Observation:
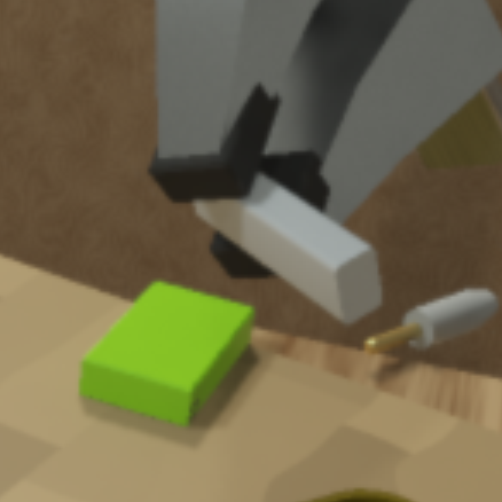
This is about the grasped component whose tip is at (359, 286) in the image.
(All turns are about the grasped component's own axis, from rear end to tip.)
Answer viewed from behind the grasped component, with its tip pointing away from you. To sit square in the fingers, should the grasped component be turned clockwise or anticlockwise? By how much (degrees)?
Clockwise, 21°
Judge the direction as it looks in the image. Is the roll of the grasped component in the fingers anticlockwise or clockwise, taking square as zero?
Clockwise
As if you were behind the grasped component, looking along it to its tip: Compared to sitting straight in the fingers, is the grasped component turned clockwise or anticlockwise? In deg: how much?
Anticlockwise, 21°
